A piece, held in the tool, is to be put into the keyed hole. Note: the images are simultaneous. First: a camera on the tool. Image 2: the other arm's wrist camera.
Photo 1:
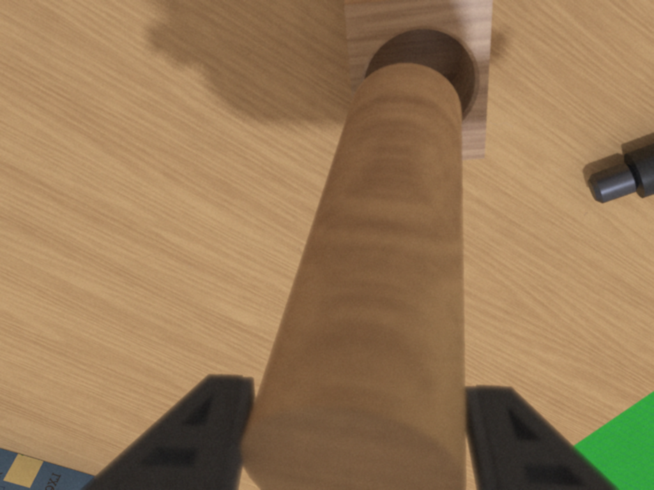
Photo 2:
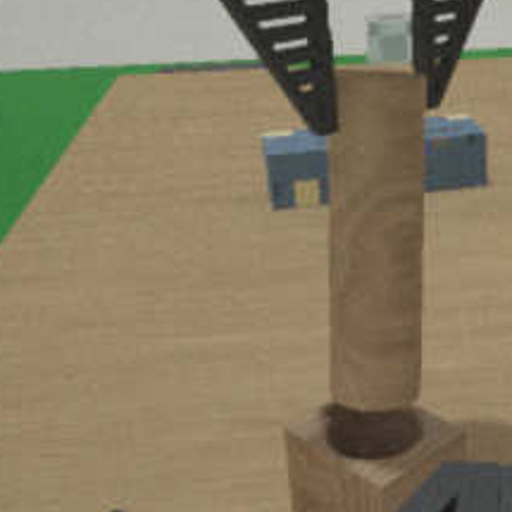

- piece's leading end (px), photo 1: (404, 116)
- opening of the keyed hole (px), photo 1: (419, 87)
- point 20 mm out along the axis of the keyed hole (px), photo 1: (426, 114)
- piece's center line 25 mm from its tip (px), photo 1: (397, 166)
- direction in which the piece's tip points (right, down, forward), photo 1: [0.18, -0.62, 0.76]
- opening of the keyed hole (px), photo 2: (374, 429)
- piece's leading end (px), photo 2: (375, 391)
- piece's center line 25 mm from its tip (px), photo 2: (375, 317)
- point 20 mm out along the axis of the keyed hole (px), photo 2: (371, 375)
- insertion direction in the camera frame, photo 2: [0.01, 0.91, 0.40]
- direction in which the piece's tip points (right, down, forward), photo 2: [-0.03, 0.97, 0.26]
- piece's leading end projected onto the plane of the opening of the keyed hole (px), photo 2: (377, 418)
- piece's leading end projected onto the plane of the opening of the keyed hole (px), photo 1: (402, 102)

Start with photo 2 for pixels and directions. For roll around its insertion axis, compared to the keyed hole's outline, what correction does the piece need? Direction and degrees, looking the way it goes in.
Counterclockwise 7°

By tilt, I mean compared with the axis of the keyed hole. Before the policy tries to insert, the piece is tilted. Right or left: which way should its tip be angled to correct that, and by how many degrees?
Right, 3 degrees

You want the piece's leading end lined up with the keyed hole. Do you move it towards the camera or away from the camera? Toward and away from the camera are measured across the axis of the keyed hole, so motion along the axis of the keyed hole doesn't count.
towards

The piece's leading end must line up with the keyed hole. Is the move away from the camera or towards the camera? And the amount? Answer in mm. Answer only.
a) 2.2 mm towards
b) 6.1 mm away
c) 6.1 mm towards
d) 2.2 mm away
c

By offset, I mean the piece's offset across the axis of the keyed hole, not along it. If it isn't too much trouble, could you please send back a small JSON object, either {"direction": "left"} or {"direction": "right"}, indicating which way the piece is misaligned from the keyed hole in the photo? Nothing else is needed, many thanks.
{"direction": "right"}

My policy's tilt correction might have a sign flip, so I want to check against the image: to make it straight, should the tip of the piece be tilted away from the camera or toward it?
The tip should be tilted away from the camera.

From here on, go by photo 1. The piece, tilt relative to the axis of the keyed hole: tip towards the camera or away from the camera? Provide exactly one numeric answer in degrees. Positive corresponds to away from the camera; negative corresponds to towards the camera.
-3

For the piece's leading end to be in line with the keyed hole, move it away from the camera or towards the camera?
towards

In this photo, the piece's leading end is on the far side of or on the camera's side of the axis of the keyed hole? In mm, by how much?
3.0 mm to the far side
